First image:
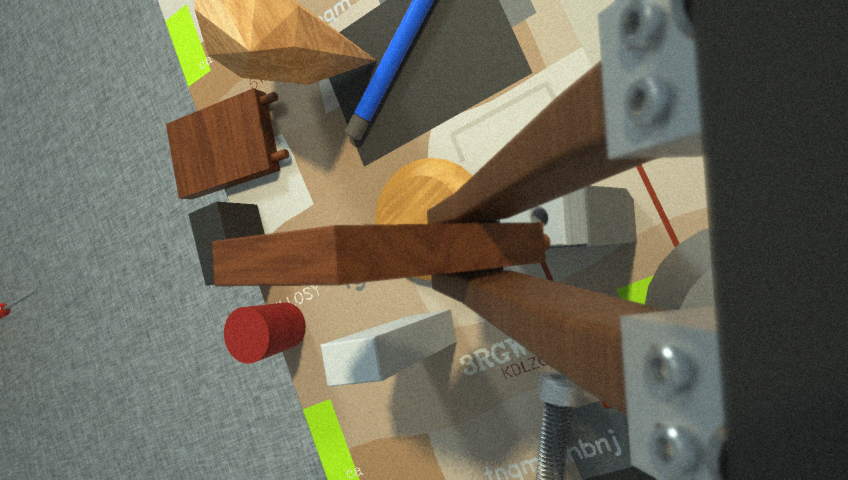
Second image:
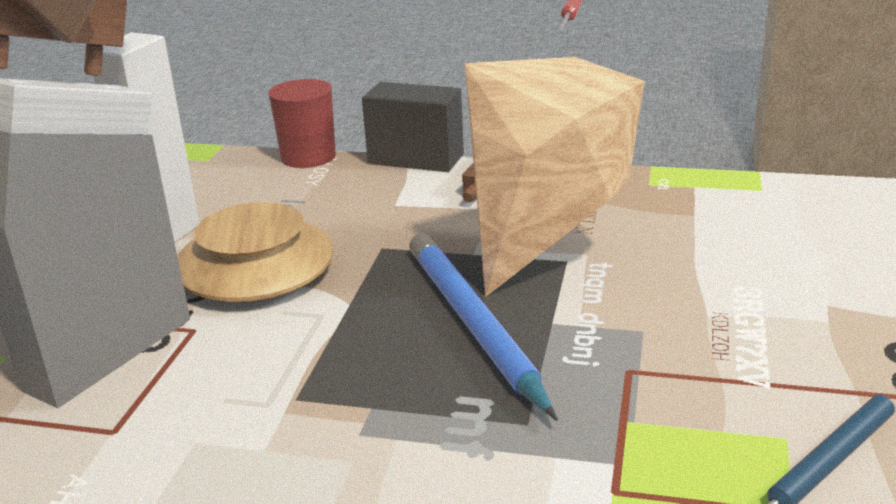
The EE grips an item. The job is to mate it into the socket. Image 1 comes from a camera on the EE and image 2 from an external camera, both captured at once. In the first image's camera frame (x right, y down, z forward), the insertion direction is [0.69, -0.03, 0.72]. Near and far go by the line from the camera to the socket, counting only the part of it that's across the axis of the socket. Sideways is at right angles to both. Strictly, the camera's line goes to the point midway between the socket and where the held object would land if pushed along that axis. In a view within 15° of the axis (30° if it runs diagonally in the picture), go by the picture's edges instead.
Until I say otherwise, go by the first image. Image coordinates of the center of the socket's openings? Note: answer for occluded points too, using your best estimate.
(492, 223)
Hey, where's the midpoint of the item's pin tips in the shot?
(496, 245)
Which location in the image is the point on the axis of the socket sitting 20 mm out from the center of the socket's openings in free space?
(448, 224)
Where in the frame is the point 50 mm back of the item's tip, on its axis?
(365, 253)
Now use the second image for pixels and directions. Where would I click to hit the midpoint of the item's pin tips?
(47, 71)
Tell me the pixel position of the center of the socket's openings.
(70, 85)
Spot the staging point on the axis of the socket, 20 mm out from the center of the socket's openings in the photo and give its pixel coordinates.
(75, 15)
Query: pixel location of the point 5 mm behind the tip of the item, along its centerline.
(48, 54)
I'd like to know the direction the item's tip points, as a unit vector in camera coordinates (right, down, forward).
[-0.15, 0.97, 0.20]
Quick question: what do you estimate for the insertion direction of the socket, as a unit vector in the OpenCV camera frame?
[-0.15, 0.97, 0.20]
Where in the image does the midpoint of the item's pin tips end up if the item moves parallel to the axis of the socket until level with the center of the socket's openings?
(46, 81)
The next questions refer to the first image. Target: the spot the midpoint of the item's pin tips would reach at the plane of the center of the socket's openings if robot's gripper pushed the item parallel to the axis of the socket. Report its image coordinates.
(501, 245)
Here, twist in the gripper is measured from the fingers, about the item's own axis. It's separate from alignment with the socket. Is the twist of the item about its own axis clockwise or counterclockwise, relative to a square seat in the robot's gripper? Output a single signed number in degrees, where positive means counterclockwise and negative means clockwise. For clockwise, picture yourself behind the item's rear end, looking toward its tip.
0.0
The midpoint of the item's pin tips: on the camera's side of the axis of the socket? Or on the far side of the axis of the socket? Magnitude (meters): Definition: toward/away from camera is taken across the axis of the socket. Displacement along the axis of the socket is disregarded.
Camera's side, 0.003 m
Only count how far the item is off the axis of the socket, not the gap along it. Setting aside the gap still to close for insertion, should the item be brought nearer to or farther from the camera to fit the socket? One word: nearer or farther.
farther
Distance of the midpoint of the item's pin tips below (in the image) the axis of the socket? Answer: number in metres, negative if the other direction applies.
0.007
